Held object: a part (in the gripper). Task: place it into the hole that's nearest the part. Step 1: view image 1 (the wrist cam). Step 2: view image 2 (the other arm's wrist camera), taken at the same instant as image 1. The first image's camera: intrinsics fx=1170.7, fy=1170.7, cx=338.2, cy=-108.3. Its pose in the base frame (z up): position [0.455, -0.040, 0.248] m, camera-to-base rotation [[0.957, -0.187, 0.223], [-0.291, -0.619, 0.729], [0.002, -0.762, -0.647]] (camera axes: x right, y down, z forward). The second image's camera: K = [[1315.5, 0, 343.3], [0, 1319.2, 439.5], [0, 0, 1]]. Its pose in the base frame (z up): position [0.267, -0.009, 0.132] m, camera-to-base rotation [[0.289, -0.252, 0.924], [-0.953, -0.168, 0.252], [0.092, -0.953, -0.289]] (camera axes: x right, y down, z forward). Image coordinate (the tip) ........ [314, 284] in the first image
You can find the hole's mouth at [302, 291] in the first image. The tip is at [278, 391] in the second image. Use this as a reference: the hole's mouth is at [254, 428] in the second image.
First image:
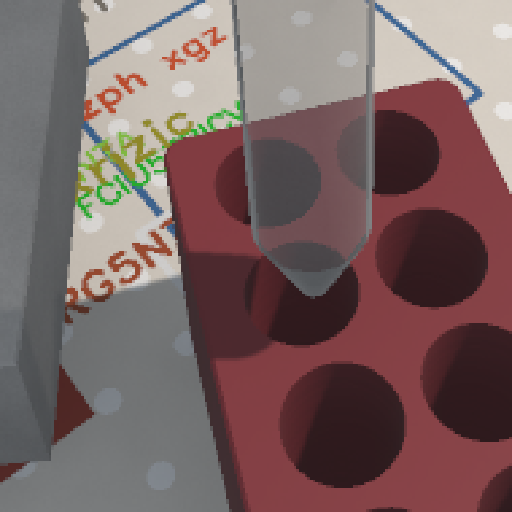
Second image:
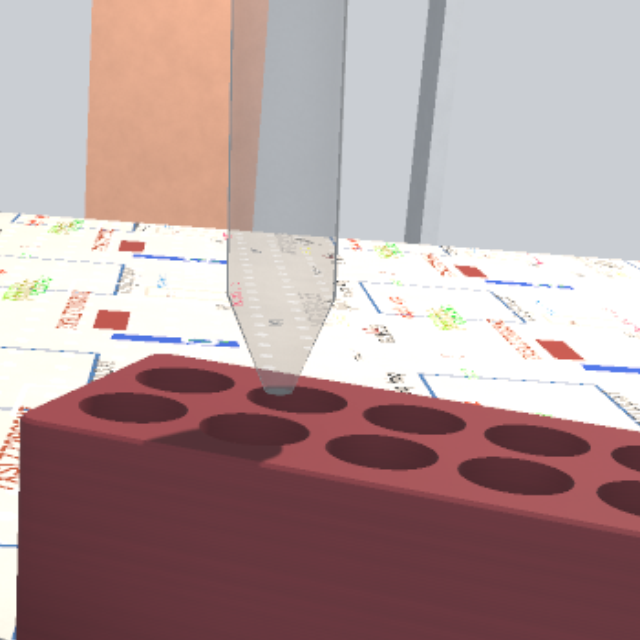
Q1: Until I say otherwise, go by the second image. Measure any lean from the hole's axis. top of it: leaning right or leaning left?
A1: left
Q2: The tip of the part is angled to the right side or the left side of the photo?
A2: It is angled to the right side.
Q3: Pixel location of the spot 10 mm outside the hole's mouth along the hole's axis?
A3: [258, 374]
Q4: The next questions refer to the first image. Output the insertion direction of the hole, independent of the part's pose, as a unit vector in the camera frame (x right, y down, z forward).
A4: [0.00, 0.76, 0.65]
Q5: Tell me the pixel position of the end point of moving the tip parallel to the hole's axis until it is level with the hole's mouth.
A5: [314, 307]
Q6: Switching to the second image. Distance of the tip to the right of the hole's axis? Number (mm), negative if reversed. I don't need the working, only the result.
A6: 3.7
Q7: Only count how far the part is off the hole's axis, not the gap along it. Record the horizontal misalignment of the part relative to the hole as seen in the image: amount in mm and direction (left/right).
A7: 3.7 mm right
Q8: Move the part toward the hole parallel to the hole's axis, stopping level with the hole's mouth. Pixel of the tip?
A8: [275, 430]
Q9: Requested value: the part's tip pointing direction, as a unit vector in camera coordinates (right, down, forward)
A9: [-0.04, 0.96, 0.27]
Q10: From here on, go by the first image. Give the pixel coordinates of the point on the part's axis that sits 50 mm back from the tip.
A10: [305, 74]
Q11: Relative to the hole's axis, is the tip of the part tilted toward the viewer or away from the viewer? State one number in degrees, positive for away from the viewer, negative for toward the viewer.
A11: -3.0
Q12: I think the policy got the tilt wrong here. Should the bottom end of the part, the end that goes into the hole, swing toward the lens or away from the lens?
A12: away
